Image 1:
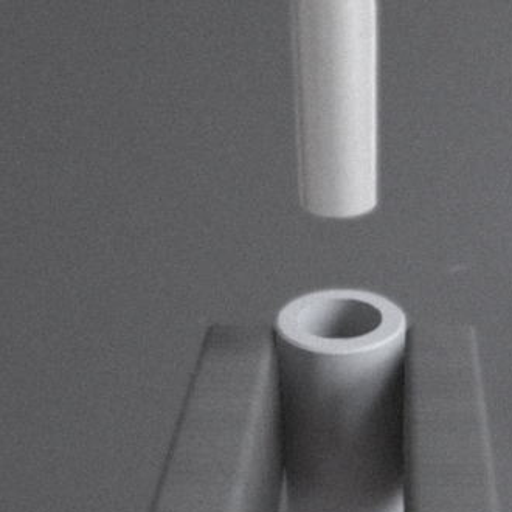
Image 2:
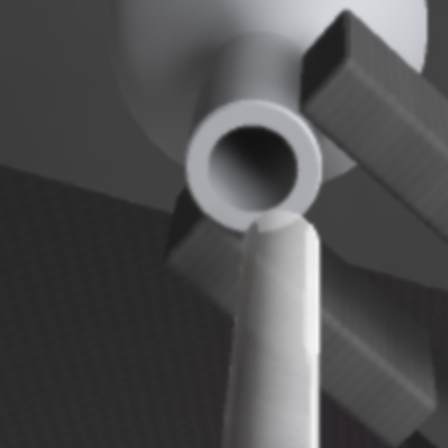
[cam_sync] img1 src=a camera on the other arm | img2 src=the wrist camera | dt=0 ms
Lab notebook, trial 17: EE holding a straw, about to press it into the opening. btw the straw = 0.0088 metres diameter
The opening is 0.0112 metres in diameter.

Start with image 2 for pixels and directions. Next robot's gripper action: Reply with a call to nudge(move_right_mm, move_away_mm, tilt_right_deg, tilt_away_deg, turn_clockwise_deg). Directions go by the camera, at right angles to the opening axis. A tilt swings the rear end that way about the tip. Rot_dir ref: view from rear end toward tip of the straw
nudge(-4.0, -2.6, 0, 0, 0)
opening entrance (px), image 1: (340,318)
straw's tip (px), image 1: (337,202)
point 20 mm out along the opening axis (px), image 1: (336,171)
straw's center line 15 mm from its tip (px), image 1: (334,72)
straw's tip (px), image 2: (280,246)
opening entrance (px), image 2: (253,169)
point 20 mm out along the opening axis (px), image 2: (246,229)
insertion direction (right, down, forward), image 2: [0.00, -0.54, 0.84]
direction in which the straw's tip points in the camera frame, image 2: [0.00, -0.54, 0.84]
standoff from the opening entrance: 18 mm
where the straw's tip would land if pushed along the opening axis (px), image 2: (283,192)
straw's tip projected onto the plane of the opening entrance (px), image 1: (341,336)
